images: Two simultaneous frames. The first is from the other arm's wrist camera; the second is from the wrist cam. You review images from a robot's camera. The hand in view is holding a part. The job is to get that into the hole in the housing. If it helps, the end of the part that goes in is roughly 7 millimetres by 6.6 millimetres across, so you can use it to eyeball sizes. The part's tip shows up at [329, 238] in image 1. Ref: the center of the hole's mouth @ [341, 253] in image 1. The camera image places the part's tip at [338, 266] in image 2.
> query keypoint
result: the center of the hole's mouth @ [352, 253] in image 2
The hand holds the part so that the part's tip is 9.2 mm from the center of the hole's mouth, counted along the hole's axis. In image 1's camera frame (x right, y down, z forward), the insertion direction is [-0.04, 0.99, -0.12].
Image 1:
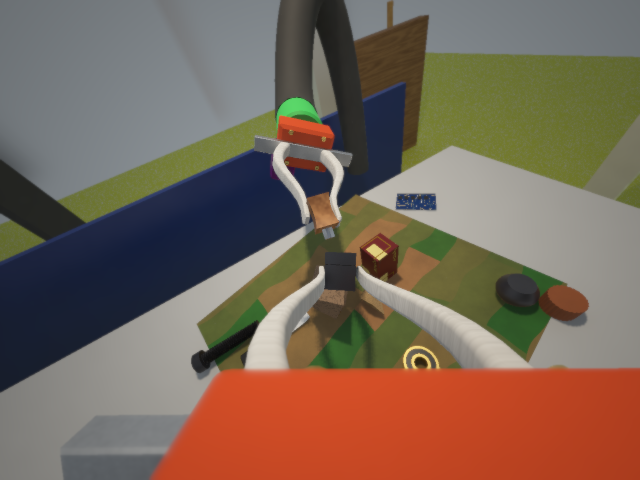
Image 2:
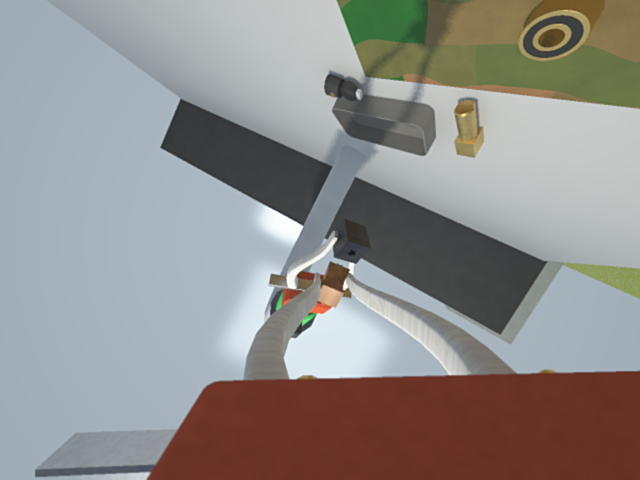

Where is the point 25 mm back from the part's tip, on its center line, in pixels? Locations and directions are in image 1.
[318, 203]

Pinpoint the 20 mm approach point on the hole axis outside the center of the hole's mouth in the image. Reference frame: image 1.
[342, 224]

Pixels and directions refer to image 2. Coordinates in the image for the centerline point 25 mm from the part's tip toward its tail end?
[329, 293]

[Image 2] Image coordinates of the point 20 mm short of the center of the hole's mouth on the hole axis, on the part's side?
[355, 275]

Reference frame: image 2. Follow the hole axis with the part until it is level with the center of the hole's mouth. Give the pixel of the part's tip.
[337, 256]

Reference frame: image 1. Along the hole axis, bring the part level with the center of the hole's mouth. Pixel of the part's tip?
[329, 252]

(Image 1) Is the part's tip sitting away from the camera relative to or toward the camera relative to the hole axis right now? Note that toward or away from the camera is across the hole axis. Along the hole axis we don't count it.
toward

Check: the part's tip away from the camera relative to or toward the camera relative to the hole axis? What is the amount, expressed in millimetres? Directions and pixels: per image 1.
toward, 7.3 mm

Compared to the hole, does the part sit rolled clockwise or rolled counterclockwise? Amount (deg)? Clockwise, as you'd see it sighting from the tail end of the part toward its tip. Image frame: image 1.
Can't tell exactly from this view: probably between 8° counterclockwise and 41° counterclockwise. I'd look again from closer, or from another side.

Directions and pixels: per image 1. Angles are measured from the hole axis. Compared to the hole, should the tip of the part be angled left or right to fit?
Left.

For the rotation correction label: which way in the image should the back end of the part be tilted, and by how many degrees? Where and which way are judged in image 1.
Right, 21°
